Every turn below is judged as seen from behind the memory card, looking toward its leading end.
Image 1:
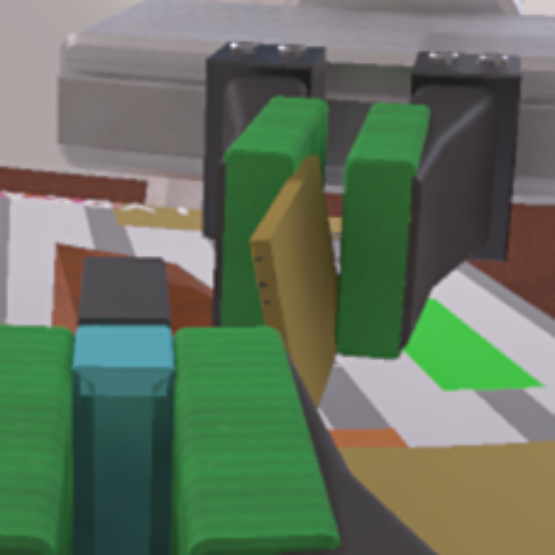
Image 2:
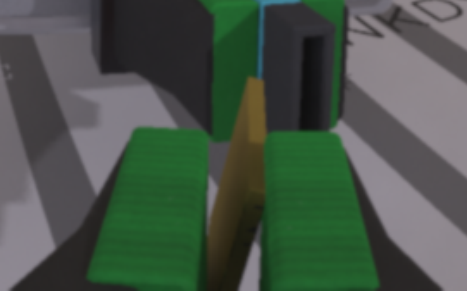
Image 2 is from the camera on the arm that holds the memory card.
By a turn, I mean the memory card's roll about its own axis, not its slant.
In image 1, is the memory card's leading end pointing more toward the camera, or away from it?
toward
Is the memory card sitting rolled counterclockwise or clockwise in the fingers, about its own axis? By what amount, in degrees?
clockwise, 12.2°
